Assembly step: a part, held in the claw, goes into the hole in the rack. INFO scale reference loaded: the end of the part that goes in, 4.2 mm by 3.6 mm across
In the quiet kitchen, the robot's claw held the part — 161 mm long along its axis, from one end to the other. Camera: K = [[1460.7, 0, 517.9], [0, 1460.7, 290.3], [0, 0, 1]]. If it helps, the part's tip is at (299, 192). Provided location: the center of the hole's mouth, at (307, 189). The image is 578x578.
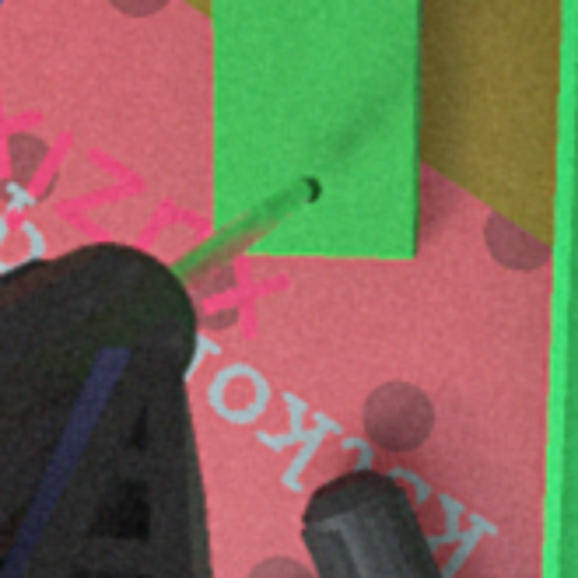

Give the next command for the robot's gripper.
Tilt the part's back end 3° toward the top of the picture, pivoting on its leading end. Then push it straight in.
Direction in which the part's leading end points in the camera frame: [0.06, -0.21, 0.98]

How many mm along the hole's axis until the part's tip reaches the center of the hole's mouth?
Unclear from nearly end-on: roughly 0 to 11 mm. A look from the side would settle it.
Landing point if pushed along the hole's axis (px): (306, 188)
